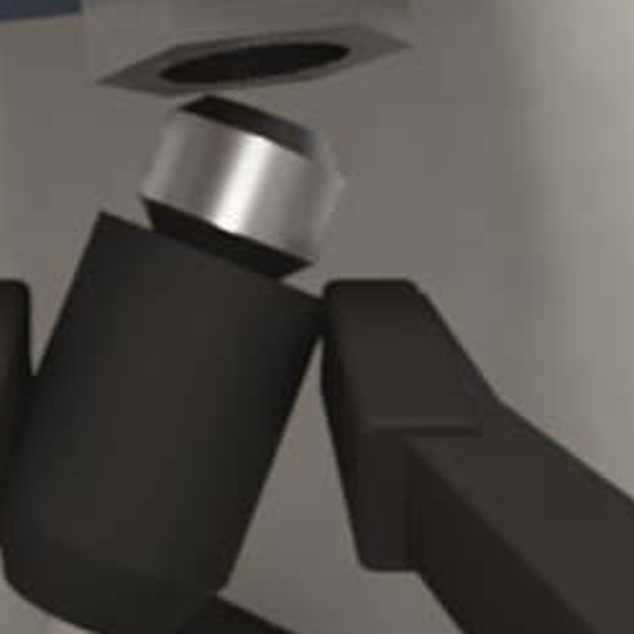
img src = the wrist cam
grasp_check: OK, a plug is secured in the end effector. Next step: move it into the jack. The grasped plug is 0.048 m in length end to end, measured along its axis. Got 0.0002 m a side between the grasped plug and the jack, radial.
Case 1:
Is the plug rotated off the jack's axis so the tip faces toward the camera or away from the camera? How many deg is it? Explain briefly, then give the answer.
If it were straight, the plug would be seen about 82° from end-on
It's seen about 85° from end-on
Its tail end leans 85 - 82 = 3° away from the camera, so its tip points toward the camera
Answer: Toward, 3 degrees

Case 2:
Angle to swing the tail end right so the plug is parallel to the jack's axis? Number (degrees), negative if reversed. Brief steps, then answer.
Tip at [268, 119]
30 mm back along its center line: [153, 417]
If it were straight, that would be at [313, 440]
The difference has a component of 155.8 px left
At about 10.77 px/mm, that's 155.8 / 10.77 = 14.5 mm
Its tail end leans asin(14.5 / 30) = 29° that way, so its tip points right
Answer: 29

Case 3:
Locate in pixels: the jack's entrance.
[254, 63]

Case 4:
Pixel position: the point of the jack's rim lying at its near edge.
[251, 45]

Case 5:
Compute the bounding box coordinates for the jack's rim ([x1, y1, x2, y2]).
[159, 41, 350, 84]

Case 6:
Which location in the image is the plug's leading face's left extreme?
[206, 95]

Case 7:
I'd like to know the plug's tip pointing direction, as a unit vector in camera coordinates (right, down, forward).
[0.37, -0.92, 0.14]

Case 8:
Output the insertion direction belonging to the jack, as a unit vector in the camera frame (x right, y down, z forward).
[-0.12, -0.97, 0.22]

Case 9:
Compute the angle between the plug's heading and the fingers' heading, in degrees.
73 degrees
